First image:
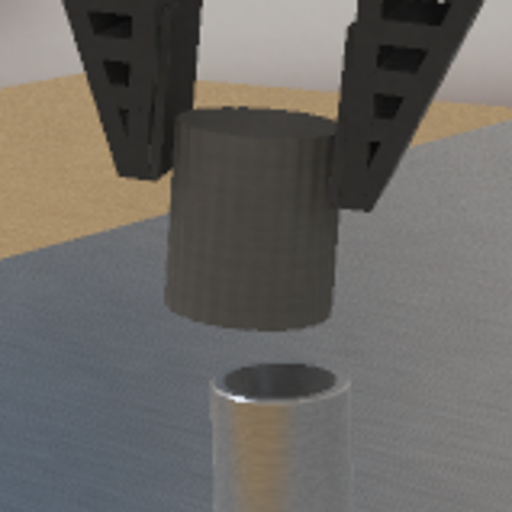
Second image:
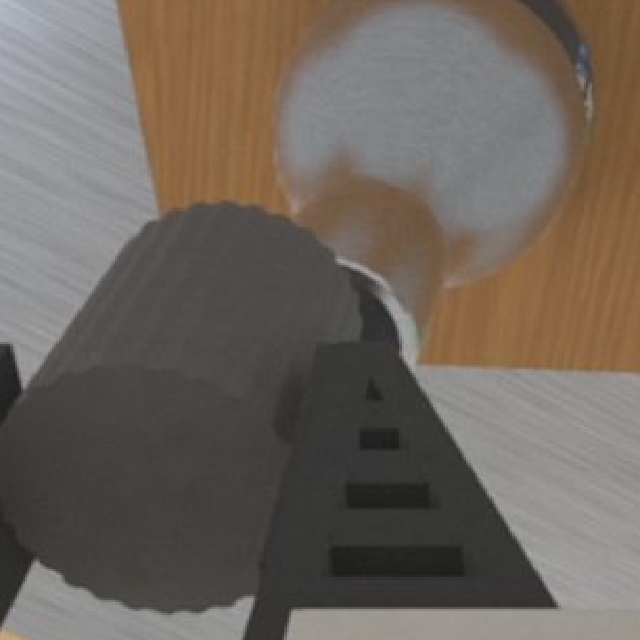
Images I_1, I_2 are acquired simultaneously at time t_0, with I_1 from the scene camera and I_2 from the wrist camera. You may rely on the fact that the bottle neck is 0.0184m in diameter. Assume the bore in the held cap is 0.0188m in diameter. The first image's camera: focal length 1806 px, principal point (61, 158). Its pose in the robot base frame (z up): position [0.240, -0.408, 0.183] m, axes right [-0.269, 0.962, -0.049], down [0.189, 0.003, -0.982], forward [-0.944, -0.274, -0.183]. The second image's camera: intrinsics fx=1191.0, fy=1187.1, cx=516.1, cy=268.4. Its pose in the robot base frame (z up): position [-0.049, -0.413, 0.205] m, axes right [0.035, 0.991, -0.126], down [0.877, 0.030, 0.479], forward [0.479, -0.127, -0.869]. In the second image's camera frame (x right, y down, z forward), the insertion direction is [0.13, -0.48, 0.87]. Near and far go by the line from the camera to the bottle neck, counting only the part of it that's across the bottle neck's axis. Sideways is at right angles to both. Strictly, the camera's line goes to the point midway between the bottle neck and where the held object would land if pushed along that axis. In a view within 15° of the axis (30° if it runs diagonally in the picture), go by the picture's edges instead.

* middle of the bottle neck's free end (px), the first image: (279, 380)
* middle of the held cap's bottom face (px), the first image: (247, 306)
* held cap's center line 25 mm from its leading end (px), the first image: (259, 126)
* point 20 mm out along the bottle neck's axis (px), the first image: (275, 232)
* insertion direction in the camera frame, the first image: [0.05, 0.98, 0.18]
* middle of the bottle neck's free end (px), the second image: (326, 338)
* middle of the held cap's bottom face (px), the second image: (236, 314)
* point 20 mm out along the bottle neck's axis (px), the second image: (262, 464)
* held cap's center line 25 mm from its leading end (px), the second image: (153, 491)
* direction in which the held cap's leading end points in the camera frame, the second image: [0.03, -0.48, 0.88]
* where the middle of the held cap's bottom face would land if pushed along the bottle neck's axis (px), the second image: (263, 272)
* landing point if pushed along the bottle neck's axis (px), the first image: (249, 362)

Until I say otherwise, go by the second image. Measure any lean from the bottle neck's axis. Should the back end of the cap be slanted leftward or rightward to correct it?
It should be slanted leftward.

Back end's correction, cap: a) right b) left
b

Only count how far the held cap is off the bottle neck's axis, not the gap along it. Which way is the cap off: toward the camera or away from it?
Toward the camera, 3.4 mm.

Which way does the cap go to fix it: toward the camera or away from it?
Away from the camera, 3.4 mm.

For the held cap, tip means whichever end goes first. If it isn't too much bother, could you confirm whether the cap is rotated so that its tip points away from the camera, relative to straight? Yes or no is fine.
Yes

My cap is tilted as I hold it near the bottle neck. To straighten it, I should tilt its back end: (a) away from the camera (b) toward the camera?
a

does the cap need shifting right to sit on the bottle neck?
yes
